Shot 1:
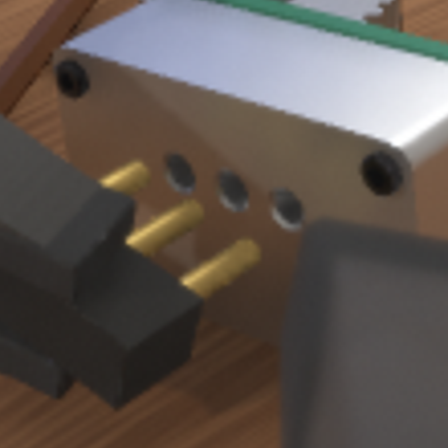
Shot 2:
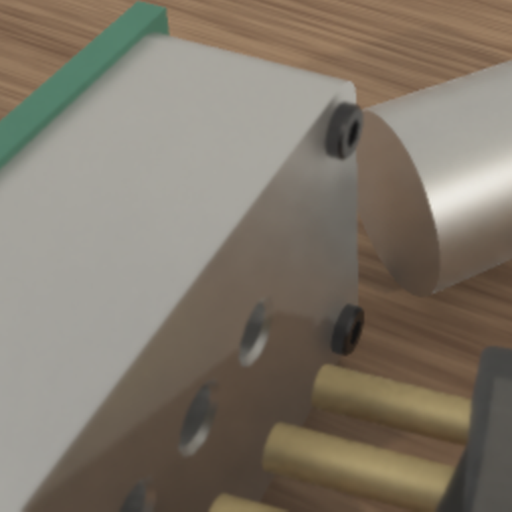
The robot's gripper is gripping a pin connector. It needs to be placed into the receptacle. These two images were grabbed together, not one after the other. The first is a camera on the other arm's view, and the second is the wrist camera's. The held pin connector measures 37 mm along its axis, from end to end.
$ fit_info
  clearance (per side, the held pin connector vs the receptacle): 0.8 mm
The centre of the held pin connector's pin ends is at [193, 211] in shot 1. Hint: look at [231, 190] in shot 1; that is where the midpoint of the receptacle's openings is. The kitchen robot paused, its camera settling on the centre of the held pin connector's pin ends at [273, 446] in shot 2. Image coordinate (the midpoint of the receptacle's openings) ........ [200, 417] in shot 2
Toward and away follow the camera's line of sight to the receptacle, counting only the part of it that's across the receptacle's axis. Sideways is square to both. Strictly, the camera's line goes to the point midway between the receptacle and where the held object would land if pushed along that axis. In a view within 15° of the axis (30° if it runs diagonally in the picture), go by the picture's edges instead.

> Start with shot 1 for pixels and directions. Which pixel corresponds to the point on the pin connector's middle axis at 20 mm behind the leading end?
[108, 264]

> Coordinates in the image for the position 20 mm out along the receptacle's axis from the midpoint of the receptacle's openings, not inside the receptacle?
[146, 243]

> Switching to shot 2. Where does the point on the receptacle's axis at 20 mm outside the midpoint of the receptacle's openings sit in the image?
[381, 476]

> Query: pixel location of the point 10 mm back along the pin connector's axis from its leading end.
[366, 471]

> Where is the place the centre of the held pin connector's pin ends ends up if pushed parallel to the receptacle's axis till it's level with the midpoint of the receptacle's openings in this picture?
[197, 422]

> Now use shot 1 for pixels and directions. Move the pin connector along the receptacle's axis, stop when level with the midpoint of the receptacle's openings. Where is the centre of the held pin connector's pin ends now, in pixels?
[228, 189]

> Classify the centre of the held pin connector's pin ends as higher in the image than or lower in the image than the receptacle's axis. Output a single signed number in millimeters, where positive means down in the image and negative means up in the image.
-0.4

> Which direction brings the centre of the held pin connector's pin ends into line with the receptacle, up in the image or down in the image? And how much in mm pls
down, 0.4 mm

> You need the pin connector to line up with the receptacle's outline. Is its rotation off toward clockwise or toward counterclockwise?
It's off toward clockwise.

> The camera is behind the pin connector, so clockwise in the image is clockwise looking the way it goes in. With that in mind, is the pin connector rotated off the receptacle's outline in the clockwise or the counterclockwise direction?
It's rotated off in the clockwise direction.

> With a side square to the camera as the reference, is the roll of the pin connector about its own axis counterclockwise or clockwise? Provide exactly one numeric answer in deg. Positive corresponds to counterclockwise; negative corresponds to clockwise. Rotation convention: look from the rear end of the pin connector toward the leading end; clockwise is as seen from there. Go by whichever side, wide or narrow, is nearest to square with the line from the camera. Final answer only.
33

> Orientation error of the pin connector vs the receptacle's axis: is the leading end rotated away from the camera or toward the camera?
away

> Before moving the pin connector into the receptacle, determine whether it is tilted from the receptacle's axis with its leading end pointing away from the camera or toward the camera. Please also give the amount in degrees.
away, 3°

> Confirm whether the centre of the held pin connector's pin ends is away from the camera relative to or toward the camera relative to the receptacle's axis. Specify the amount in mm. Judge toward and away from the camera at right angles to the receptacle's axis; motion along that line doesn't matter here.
away, 0.5 mm
